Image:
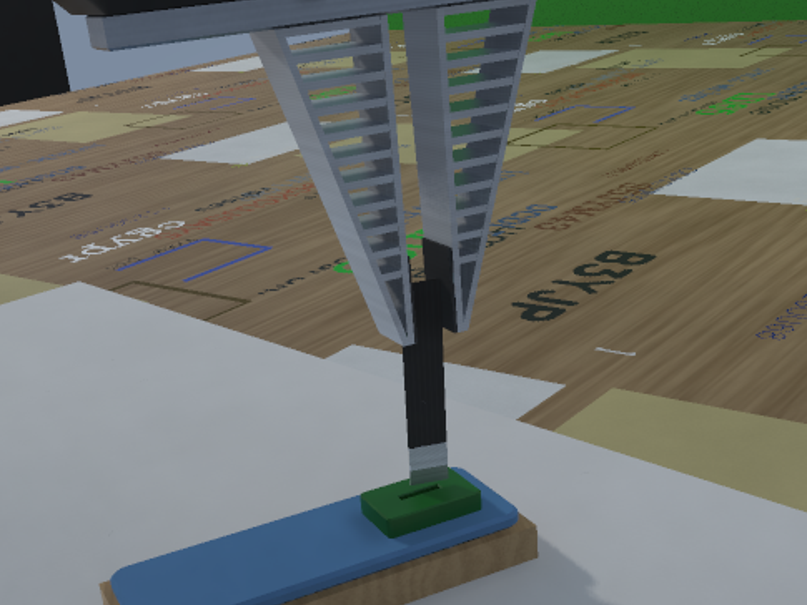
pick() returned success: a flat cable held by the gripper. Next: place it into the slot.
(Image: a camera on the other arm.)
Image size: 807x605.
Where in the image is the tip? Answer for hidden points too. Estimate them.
[429, 481]
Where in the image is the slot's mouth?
[419, 491]
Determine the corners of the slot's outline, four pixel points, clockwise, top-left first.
[398, 496], [437, 484], [440, 487], [402, 499]
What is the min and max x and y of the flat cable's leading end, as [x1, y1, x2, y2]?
[410, 477, 448, 485]
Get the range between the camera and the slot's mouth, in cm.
26.6 cm
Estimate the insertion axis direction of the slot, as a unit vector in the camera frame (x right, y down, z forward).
[0.09, 0.90, 0.43]
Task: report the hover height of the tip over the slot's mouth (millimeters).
1.3 mm
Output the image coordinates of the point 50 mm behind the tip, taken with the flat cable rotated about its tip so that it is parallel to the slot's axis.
[412, 277]
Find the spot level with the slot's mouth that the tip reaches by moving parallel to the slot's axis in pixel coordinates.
[429, 486]
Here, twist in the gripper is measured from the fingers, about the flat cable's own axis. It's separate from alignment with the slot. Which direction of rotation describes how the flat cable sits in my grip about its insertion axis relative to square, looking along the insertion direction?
Clockwise
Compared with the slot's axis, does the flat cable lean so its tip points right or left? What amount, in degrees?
left, 2 degrees
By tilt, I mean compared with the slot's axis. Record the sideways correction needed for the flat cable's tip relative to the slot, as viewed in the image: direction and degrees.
Right, 2°
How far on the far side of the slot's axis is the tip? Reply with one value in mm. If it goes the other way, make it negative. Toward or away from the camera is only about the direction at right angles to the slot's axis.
2.4
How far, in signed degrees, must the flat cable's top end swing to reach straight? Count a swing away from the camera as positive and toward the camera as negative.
+6°
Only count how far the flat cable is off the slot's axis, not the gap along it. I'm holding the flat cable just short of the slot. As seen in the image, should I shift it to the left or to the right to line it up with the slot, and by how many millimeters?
To the left, 2.4 mm
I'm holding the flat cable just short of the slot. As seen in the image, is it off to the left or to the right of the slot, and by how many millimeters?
To the right, 2.4 mm
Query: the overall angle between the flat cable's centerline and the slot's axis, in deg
6 degrees
